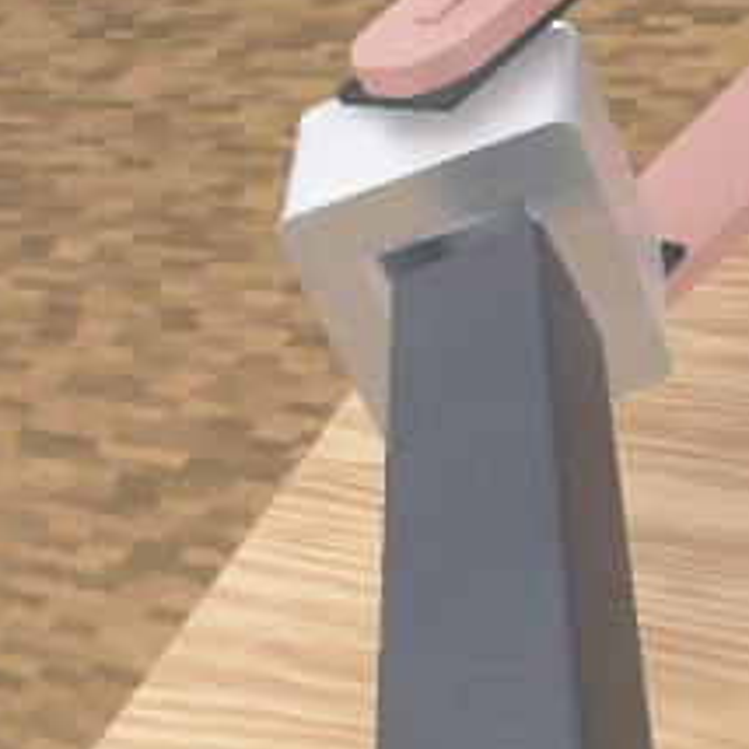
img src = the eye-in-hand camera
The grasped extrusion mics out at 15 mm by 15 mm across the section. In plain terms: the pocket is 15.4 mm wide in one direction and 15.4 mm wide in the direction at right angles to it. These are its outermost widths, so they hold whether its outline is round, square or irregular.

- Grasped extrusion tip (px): x=498, y=315
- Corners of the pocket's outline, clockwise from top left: x=376, y=264, x=523, y=212, x=578, y=340, x=437, y=387
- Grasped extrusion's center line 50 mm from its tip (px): x=515, y=678
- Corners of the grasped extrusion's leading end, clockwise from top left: x=387, y=283, x=539, y=216, x=607, y=347, x=460, y=408
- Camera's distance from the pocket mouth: 20.0 cm
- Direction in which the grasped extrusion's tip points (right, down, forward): [0.01, -0.63, 0.78]
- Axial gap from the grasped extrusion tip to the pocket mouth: 15.0 mm
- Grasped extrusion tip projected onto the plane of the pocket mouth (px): x=500, y=233
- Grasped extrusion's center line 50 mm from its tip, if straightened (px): x=487, y=685

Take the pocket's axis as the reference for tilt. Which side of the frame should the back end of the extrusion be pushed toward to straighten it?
Left

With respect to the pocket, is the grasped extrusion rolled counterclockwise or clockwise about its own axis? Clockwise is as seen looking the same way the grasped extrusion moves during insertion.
Counterclockwise

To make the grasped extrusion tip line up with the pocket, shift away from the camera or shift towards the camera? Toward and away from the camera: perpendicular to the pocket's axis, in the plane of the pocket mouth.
Away
